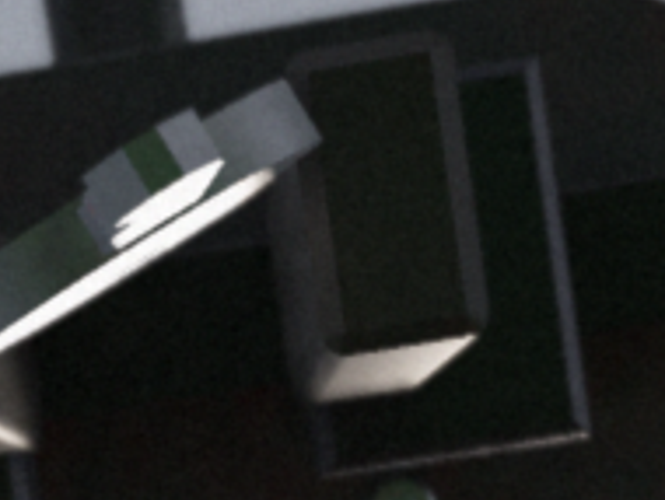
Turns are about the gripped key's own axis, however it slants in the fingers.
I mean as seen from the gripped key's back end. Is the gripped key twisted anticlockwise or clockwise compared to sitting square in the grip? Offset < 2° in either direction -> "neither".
clockwise
